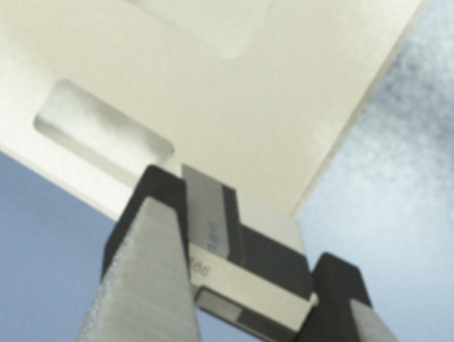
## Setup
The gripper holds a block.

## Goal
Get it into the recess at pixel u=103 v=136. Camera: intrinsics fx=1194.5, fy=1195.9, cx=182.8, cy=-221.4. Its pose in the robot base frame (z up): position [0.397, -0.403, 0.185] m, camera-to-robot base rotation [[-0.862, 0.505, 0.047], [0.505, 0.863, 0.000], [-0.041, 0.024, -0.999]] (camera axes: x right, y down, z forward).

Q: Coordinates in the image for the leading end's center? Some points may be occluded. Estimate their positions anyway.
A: [226, 214]

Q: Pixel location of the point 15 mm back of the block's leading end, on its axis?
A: [232, 264]

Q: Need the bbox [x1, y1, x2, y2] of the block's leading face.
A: [159, 166, 292, 262]

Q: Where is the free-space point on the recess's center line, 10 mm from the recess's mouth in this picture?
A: [95, 160]

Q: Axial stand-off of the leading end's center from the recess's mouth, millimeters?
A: 7.6 mm

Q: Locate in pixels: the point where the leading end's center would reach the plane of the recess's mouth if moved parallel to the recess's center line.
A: [226, 194]

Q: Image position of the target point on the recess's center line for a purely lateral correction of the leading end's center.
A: [97, 154]

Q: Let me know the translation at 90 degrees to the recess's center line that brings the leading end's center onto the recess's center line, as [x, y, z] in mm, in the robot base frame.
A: [11.4, -16.2, 0.0]

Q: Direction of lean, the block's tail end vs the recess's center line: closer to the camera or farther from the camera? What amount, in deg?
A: 1.8° farther

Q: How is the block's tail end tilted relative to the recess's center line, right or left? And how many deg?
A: 3.5° right

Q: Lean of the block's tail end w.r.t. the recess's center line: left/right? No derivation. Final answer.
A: Right

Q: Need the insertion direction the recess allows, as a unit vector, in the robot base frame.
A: [0.00, 0.00, -1.00]

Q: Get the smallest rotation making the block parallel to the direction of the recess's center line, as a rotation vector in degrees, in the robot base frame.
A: [4, 2, 0]

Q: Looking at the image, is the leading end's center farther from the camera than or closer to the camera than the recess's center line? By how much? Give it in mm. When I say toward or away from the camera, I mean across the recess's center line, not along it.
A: 5.2 mm farther

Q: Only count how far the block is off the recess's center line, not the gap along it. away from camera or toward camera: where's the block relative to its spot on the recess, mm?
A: away from camera, 5.2 mm

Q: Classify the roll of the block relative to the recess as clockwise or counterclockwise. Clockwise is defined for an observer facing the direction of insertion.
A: Counterclockwise

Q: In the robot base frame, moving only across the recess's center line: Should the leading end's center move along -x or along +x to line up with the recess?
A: +x
